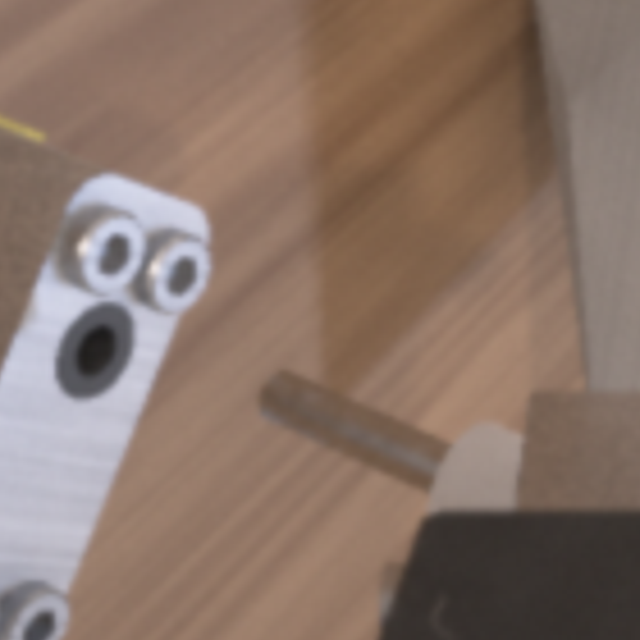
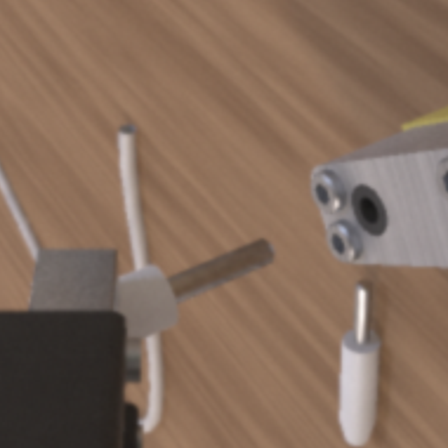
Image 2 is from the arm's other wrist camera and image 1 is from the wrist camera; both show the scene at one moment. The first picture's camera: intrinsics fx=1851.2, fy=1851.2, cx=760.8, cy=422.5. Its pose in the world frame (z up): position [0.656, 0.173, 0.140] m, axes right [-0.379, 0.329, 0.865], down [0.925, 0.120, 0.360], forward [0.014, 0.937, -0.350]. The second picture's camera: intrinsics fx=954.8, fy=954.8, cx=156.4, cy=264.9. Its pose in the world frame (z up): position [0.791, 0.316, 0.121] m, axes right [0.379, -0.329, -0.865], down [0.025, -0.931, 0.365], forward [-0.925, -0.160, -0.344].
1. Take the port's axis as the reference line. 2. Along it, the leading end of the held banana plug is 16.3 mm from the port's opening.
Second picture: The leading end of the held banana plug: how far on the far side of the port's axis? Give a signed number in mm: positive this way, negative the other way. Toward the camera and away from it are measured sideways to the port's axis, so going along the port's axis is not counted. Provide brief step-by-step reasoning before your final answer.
The second picture: tip at (269, 249), port at (369, 210)
The first picture: tip at (271, 392), port at (96, 351)
Let g be the gap along the axis, d the offset away from the second picture's camera, and s the offset downward in the second picture
s ≈ -0.6 mm
In the second picture it looks 15.2 mm out along the axis: 0.84 g + 0.54 d = 15.2
In the first picture it looks -2.7 mm across the axis (down is positive): -0.94 d + 0.34 s = -2.7
Solving: g = 16.4 mm, d = 2.7 mm
Answer: 2.7
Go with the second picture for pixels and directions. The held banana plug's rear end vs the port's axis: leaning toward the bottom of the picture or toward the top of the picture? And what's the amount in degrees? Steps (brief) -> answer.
Tip at (269, 249)
20 mm back along its center line: (149, 300)
If it were straight, that would be at (149, 301)
The difference has a component of 1.1 px toward the top of the picture
At about 7.26 px/mm, that's 1.1 / 7.26 = 0.2 mm
Its rear end leans asin(0.2 / 20) = 1° that way, so its tip points toward the bottom of the picture
Answer: 1° up
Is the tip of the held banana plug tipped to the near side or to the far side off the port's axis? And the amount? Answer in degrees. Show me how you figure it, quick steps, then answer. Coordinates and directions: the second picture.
Tip at (269, 249)
20 mm back along its center line: (149, 300)
If it were straight, that would be at (149, 301)
The difference has a component of 0.1 px to the far side
At about 2.35 px/mm, that's 0.1 / 2.35 = 0.0 mm
Its rear end leans asin(0.0 / 20) = 0° that way
Answer: 0°
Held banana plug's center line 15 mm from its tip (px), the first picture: (433, 465)
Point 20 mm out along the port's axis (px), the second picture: (257, 259)
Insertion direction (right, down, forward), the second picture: [0.87, -0.36, 0.34]
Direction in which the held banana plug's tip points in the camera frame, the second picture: [0.87, -0.36, 0.34]
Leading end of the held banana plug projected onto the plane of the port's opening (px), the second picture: (358, 210)
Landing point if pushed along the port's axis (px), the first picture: (109, 318)
